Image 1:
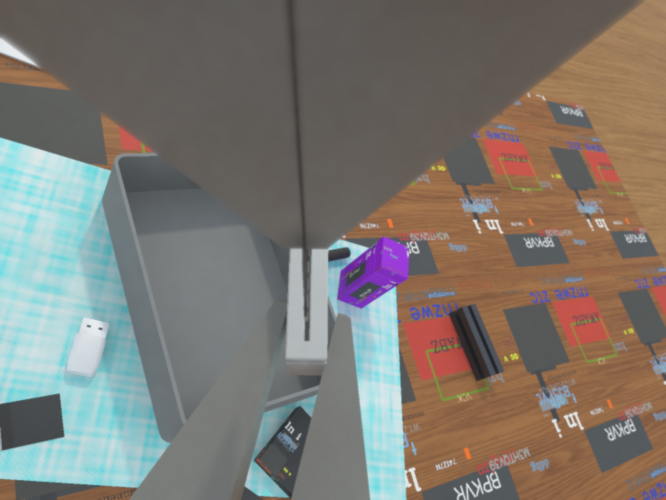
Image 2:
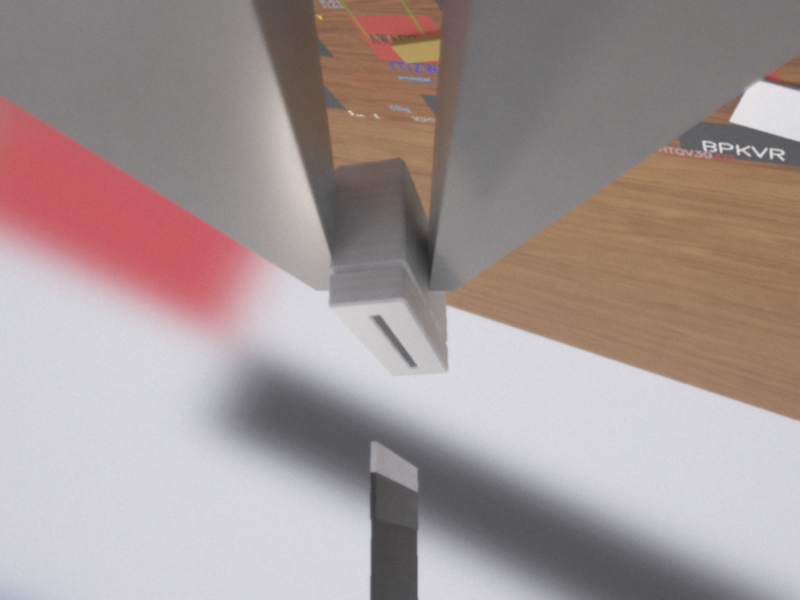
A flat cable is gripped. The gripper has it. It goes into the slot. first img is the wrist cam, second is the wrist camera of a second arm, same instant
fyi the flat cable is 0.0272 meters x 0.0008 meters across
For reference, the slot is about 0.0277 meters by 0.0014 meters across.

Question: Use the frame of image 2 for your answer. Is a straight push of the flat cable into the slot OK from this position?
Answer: Yes. It's lined up and straight, so push it straight in.
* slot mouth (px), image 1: (307, 292)
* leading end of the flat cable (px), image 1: (307, 268)
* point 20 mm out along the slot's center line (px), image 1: (307, 265)
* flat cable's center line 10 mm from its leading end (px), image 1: (306, 252)
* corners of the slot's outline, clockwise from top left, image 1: (306, 246), (311, 247), (309, 340), (304, 340)
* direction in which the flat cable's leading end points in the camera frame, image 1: [-0.03, 0.40, 0.92]
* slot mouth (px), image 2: (397, 345)
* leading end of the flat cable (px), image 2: (397, 456)
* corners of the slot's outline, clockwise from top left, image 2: (370, 316), (379, 315), (418, 368), (410, 368)
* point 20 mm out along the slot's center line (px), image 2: (397, 470)
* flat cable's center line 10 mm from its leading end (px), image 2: (397, 525)
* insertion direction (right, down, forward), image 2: [0.00, -0.93, 0.38]
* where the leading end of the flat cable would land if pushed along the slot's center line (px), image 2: (397, 345)
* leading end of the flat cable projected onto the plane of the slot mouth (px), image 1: (307, 292)
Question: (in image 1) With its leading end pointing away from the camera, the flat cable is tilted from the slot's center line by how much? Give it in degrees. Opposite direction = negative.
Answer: 0
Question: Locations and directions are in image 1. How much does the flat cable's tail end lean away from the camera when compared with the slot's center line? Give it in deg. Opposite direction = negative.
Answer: 0
